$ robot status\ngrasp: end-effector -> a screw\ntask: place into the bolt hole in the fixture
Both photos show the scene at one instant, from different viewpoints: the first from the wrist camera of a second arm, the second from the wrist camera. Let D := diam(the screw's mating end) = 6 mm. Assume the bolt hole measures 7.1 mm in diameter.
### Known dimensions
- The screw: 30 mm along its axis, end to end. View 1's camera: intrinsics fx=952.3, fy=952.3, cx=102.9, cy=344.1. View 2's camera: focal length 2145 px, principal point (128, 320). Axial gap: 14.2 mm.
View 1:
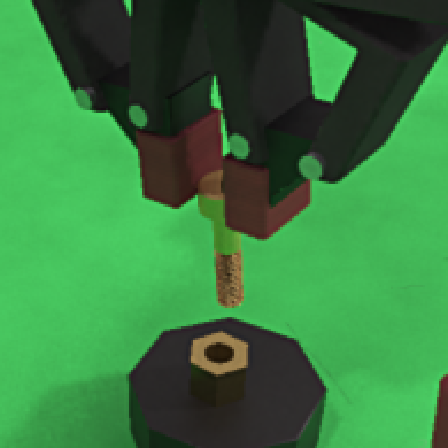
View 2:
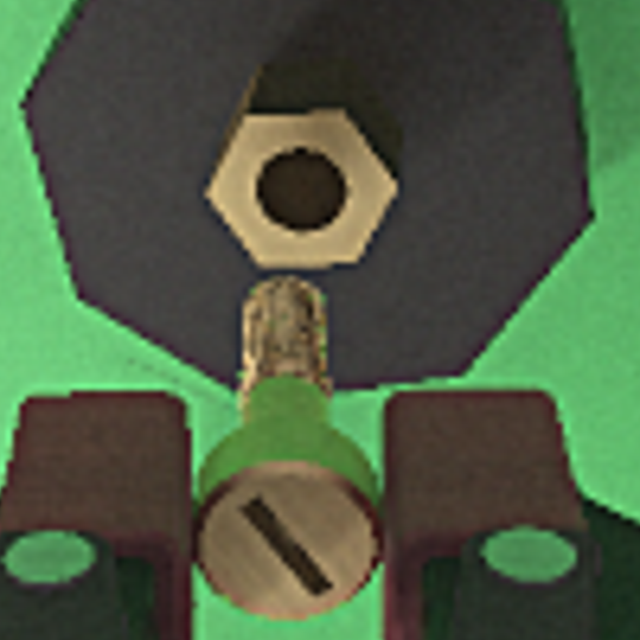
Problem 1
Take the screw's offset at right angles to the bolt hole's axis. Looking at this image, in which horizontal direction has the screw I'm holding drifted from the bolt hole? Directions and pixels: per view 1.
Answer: To the right.
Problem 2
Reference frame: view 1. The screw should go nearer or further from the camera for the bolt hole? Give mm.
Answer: Nearer, 2.3 mm.
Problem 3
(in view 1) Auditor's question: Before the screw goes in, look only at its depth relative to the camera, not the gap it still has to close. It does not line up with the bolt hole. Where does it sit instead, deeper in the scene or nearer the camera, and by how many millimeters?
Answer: Deeper in the scene, 2.3 mm
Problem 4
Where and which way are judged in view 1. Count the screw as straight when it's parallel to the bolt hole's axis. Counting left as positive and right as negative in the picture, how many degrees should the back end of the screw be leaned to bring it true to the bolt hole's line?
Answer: -5°
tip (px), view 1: (230, 300)
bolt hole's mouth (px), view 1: (219, 353)
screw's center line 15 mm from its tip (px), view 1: (227, 244)
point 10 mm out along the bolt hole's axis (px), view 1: (221, 320)
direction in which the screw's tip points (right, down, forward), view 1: [0.12, 0.76, 0.64]
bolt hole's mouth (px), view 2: (301, 190)
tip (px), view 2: (283, 312)
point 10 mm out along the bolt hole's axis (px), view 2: (290, 249)
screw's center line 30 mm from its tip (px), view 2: (286, 546)
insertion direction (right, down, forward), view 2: [0.15, -0.48, 0.86]
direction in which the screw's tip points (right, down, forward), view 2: [0.06, -0.47, 0.88]
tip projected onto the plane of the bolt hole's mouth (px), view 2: (300, 224)
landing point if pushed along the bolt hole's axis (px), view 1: (227, 346)
